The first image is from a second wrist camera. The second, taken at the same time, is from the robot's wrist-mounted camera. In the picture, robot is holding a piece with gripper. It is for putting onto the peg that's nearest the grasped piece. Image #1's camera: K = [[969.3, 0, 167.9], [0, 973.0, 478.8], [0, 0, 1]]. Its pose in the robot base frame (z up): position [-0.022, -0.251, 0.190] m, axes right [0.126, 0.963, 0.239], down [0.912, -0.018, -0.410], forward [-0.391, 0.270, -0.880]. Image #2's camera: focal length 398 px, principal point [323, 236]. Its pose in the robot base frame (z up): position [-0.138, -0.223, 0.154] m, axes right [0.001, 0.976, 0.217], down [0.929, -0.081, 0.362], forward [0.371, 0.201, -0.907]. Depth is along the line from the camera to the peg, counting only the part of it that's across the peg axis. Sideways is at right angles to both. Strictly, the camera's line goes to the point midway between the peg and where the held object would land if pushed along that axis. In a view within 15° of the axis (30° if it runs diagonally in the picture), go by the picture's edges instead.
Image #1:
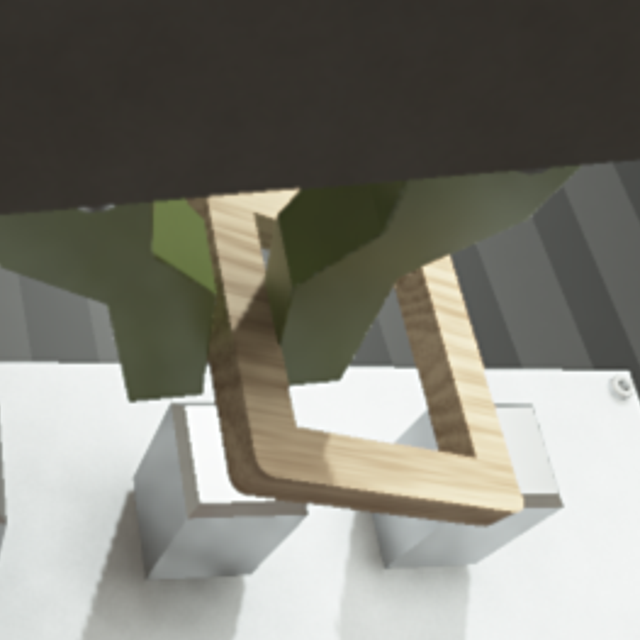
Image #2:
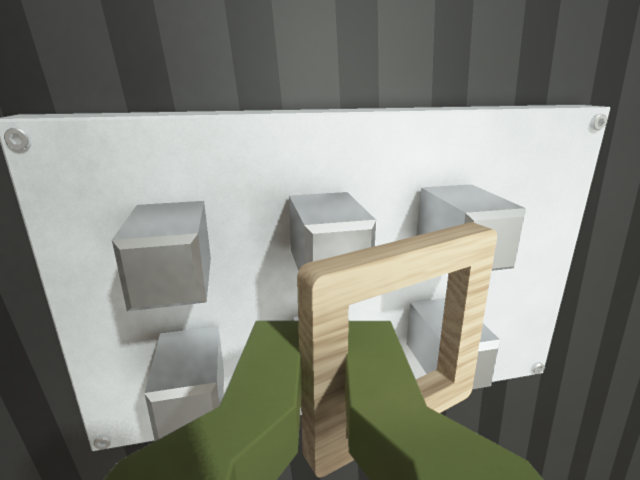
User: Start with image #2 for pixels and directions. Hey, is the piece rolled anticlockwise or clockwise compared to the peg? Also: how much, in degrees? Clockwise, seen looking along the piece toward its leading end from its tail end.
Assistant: 0°
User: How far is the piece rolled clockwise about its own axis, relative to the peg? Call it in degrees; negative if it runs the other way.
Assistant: 0
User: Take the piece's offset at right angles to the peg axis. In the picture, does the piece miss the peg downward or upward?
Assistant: It misses downward in the picture.
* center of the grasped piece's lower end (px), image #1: [338, 359]
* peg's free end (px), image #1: [242, 452]
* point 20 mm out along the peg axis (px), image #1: [283, 394]
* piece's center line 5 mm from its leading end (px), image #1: [362, 340]
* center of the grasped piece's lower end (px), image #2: [391, 336]
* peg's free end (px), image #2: [342, 258]
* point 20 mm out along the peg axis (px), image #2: [363, 292]
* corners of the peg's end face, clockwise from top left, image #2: [312, 233], [371, 228], [369, 282], [313, 288]
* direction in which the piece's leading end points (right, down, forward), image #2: [-0.51, -0.31, 0.80]
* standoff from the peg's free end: 35 mm
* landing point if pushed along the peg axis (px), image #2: [347, 266]
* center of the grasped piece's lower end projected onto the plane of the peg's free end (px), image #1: [255, 468]
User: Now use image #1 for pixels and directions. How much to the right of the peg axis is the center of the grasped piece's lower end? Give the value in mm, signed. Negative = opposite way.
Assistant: 3
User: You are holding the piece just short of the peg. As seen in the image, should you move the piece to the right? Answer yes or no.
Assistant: No
